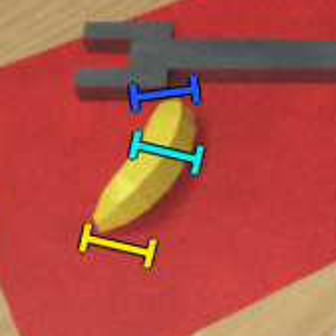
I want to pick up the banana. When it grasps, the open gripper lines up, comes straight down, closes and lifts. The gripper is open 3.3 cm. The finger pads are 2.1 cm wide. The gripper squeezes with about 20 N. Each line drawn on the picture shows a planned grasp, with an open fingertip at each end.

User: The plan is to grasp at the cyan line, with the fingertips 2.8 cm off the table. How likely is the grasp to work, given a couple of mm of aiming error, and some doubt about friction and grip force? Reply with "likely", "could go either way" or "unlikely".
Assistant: unlikely
